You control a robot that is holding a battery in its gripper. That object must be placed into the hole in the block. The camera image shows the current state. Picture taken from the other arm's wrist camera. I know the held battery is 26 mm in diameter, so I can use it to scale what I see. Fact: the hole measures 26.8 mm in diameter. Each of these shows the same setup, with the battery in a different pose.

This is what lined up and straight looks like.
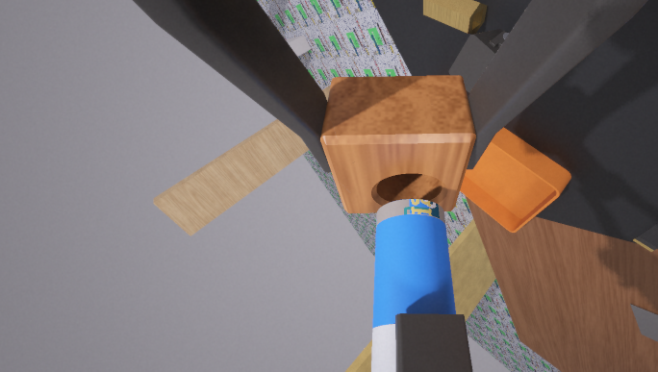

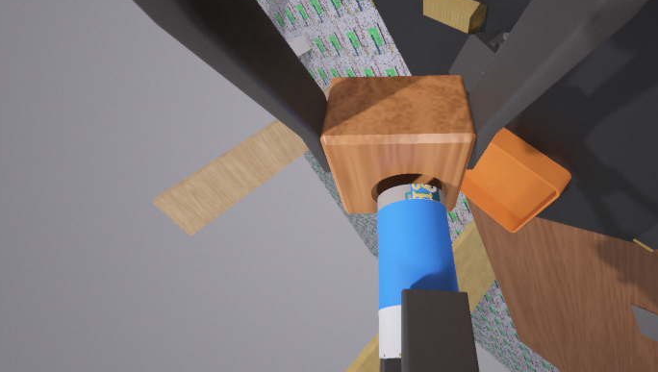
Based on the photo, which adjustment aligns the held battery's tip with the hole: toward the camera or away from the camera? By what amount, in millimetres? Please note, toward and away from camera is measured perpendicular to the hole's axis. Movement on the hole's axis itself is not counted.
2.4 mm away
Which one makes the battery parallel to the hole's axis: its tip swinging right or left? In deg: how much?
2.0° right
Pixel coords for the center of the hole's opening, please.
[409, 193]
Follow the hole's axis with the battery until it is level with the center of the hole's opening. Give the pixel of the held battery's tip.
[410, 190]

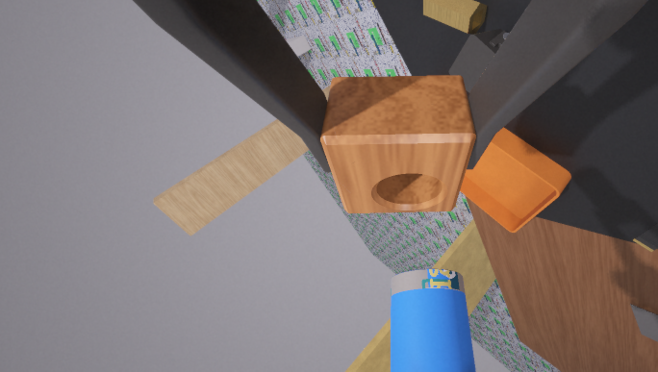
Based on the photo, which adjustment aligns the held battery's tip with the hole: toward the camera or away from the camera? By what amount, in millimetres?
8.7 mm toward
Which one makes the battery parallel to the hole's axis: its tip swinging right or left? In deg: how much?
0.0°
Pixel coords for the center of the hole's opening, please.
[409, 193]
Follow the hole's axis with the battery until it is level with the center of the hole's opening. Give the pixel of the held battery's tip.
[421, 203]

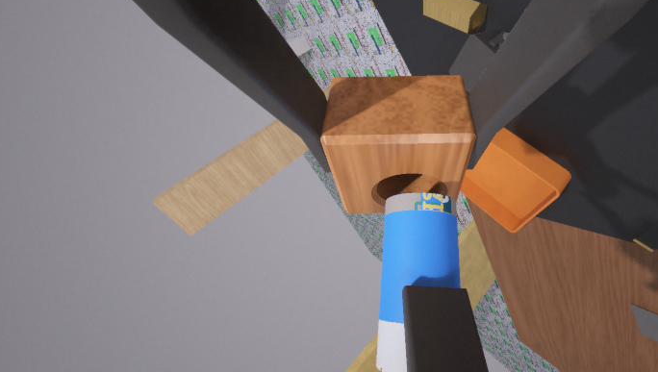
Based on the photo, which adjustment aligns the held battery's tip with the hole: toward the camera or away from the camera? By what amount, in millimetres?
6.5 mm away
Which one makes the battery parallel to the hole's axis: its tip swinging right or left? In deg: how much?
3.7° left
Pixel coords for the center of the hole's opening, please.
[409, 193]
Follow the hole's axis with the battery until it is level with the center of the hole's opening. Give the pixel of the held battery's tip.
[419, 185]

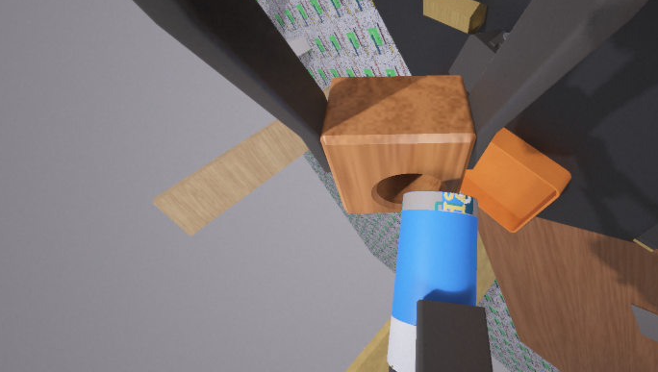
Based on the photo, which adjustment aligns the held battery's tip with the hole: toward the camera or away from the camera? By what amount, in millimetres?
11.5 mm away
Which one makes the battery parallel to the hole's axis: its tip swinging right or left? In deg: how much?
8.6° left
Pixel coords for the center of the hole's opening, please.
[409, 193]
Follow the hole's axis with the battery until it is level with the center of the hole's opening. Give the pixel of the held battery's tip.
[437, 177]

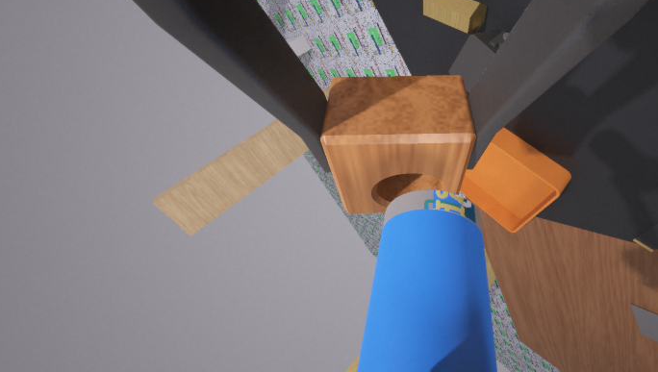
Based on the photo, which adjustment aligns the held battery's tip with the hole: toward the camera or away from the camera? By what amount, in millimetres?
29.8 mm away
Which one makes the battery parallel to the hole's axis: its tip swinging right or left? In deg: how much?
6.6° left
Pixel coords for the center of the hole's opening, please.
[409, 193]
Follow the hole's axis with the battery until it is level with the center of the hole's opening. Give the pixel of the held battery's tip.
[426, 148]

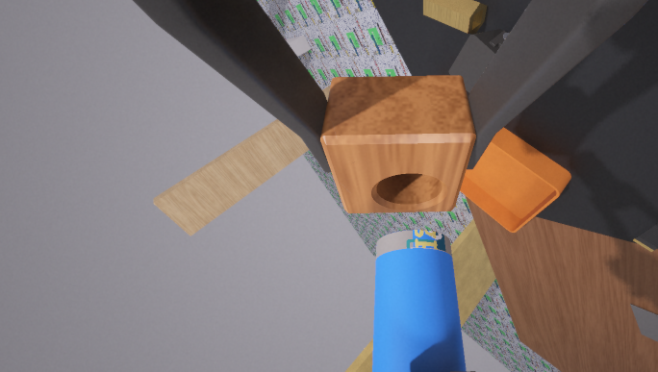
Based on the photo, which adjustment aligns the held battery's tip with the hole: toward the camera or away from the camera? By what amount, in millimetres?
2.6 mm away
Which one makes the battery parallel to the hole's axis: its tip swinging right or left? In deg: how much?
0.0°
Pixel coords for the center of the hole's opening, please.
[409, 193]
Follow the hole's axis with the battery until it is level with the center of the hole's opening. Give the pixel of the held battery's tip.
[410, 190]

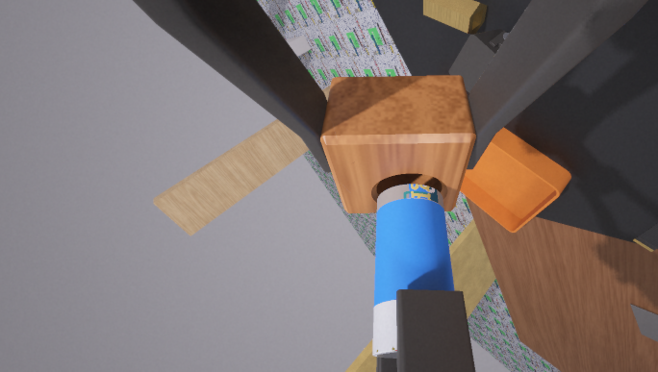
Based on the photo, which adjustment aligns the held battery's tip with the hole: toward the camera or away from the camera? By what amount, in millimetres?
0.2 mm away
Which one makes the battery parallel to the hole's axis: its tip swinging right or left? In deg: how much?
0.4° right
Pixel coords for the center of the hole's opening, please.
[409, 193]
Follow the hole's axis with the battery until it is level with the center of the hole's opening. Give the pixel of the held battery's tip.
[409, 193]
